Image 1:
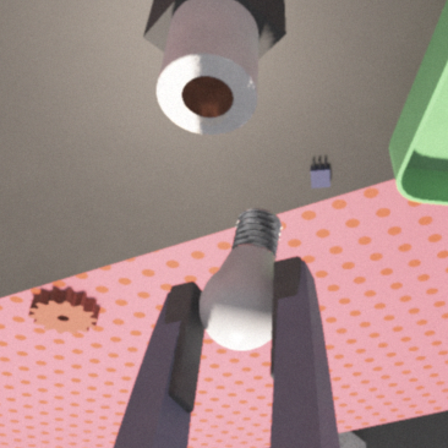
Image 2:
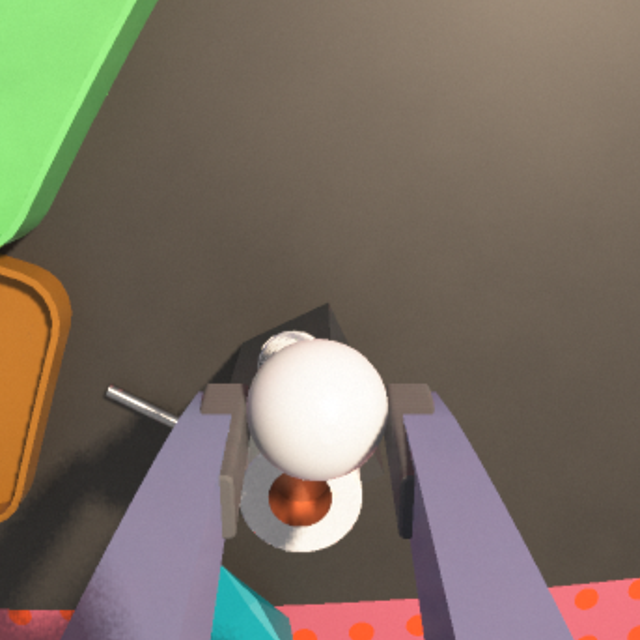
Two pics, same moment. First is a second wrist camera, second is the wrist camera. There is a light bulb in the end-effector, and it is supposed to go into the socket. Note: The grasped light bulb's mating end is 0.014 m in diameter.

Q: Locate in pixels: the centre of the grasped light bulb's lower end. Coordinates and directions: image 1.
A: (260, 220)
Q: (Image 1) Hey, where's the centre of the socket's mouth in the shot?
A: (207, 97)
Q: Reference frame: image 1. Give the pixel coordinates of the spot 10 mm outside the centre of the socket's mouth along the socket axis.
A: (204, 120)
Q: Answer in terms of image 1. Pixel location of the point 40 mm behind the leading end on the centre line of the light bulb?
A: (235, 342)
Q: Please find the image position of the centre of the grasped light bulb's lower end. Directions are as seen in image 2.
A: (292, 363)
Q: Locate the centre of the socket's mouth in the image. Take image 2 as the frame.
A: (300, 498)
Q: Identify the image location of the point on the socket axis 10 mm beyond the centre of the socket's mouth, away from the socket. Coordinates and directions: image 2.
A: (299, 517)
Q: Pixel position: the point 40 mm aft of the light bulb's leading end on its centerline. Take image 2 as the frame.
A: (329, 432)
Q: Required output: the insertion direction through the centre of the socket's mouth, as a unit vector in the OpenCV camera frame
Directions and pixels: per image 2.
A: [0.00, -0.25, 0.97]
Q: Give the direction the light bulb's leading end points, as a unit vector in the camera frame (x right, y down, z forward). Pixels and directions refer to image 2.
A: [-0.17, -0.25, 0.95]
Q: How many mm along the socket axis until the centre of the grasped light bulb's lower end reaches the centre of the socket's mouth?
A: 17.0 mm
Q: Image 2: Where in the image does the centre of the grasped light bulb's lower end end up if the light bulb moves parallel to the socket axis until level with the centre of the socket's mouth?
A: (294, 341)
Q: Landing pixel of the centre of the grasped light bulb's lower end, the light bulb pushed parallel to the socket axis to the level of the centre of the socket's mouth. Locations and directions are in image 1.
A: (260, 181)
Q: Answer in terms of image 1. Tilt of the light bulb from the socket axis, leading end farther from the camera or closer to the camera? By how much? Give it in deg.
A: Closer, 5 deg
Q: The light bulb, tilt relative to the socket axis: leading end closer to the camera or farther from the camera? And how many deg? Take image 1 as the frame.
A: Closer, 5 deg
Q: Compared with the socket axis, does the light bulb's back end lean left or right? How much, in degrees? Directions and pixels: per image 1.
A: Left, 9 deg
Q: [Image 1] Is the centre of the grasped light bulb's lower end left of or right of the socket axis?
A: Right
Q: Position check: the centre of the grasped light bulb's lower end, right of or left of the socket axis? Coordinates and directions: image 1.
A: Right
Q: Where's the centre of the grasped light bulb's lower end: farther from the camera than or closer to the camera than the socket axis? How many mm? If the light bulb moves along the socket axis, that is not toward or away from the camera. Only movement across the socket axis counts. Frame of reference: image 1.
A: Farther, 32.4 mm
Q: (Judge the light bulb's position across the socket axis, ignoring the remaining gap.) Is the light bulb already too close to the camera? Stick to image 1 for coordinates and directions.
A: No
